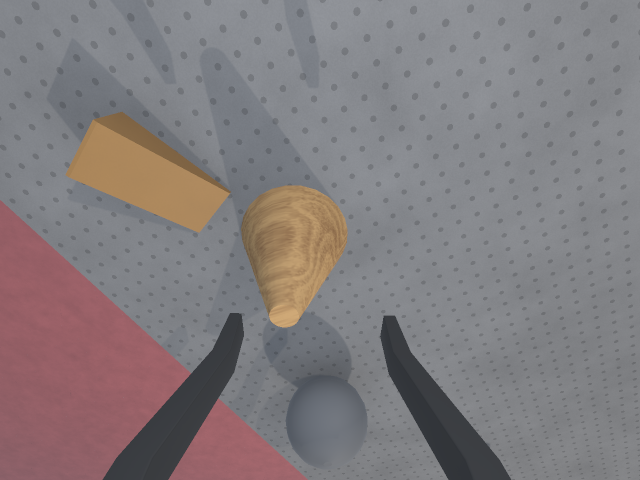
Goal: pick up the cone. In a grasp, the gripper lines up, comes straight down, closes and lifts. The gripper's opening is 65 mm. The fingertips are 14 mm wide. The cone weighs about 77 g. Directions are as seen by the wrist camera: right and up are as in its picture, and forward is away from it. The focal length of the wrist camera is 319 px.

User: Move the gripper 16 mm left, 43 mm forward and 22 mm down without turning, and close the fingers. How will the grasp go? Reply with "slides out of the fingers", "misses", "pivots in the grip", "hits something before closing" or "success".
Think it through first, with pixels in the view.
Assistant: Open fingertips: (233, 341) and (341, 343)
Their height above the table: 53 mm
Way in: clear.
Between the pads: nothing. They close 21 mm to the side of it.
Answer: misses

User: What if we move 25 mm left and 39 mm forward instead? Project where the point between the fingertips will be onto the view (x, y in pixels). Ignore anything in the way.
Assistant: (271, 307)

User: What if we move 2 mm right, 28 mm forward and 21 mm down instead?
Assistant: (317, 350)

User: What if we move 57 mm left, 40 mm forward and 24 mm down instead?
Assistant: (217, 347)

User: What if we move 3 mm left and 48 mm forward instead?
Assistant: (310, 304)

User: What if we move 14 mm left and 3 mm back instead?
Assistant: (281, 327)

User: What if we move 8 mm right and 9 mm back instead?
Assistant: (330, 331)

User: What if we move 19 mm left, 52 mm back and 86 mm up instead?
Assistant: (246, 89)

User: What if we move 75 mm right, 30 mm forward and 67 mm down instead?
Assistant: (446, 430)
